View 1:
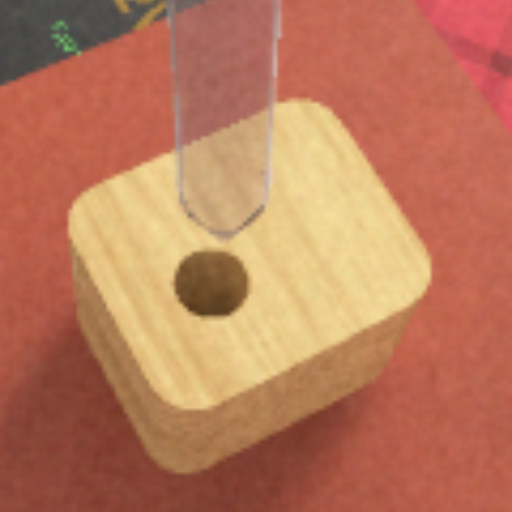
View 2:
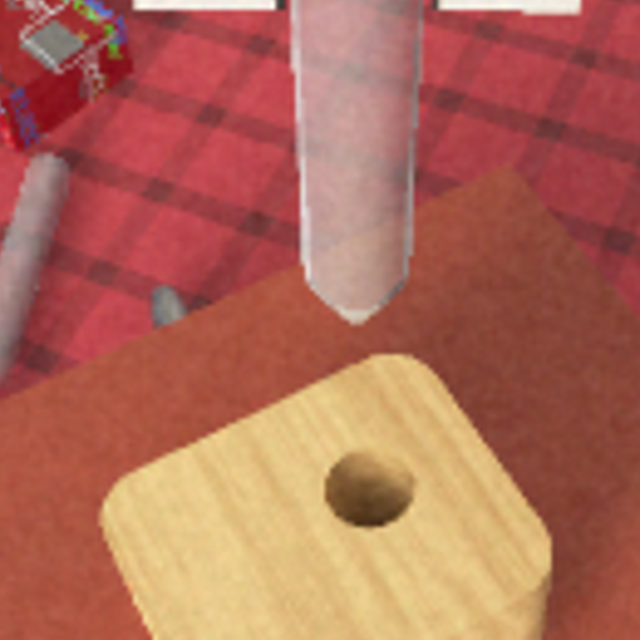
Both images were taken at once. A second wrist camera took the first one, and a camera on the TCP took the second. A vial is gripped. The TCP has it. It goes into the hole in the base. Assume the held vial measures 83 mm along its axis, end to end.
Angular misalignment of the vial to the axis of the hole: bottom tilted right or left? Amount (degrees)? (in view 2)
Left, 3 degrees
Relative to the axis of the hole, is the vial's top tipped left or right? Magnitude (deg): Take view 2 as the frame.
Right, 3 degrees
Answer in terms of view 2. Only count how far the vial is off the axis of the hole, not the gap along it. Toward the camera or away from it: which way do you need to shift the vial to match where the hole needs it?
Toward
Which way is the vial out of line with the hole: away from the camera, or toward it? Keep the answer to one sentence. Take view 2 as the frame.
It is out of line away from the camera.
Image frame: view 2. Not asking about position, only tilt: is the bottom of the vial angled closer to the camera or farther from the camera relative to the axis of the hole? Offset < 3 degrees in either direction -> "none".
Farther
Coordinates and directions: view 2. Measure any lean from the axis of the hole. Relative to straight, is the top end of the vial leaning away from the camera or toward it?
It leans 5 degrees toward the camera.
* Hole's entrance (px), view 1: (211, 283)
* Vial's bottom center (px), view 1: (223, 232)
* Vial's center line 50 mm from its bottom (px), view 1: (224, 19)
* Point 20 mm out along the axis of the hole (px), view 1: (218, 236)
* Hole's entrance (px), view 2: (369, 487)
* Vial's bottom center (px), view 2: (356, 312)
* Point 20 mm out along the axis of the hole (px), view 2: (361, 418)
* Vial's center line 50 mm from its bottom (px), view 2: (357, 66)
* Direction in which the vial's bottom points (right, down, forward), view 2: [0.01, 0.62, 0.78]
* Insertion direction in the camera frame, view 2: [0.07, 0.68, 0.73]
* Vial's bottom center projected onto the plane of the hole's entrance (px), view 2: (371, 448)
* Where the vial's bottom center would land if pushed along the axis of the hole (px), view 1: (210, 318)
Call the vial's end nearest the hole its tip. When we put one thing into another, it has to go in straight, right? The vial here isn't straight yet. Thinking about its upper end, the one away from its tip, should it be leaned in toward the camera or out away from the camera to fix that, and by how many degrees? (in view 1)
In toward the camera, 4 degrees.
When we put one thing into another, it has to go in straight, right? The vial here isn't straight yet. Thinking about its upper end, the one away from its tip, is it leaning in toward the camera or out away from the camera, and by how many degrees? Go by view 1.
Out away from the camera, 4 degrees.
